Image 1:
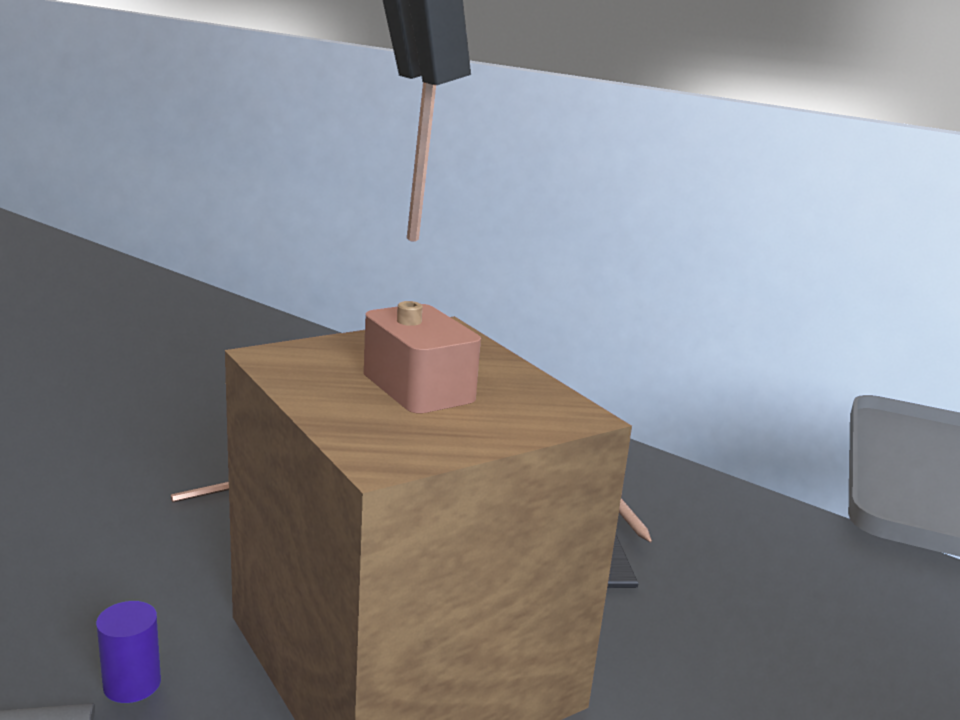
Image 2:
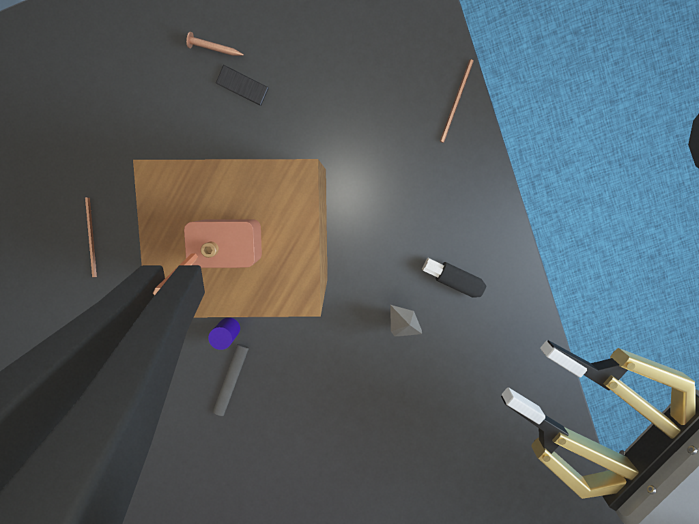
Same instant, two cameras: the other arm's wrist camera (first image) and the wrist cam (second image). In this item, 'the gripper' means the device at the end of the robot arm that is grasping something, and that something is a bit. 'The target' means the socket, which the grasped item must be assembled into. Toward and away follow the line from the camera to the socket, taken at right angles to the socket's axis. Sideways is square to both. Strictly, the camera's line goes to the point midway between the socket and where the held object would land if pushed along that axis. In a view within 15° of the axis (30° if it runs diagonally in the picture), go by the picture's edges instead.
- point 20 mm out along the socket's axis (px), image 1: [413, 245]
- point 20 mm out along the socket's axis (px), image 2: [195, 255]
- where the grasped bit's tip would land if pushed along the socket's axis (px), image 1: [409, 304]
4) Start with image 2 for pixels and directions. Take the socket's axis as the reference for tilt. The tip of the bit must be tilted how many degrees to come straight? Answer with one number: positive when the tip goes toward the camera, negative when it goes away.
+8°
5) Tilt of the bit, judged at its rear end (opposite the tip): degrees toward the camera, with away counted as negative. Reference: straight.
8°
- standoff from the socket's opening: 22.0 mm
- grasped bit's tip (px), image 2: [193, 256]
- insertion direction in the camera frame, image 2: [-0.01, -0.16, 0.99]
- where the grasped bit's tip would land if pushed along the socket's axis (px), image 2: [207, 250]
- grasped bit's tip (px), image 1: [412, 239]
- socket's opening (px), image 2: [208, 250]
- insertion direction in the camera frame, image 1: [-0.08, 0.92, 0.38]
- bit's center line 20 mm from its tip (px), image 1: [419, 180]
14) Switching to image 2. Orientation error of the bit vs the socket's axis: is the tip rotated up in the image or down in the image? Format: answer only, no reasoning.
up
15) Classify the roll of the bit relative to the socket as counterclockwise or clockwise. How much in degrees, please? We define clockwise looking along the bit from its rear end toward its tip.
Hard to tell from this view: probably between 16 degrees clockwise and 14 degrees counterclockwise. I'd look again from closer, or from another side.
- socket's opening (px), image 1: [410, 304]
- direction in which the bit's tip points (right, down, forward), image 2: [-0.18, -0.19, 0.97]
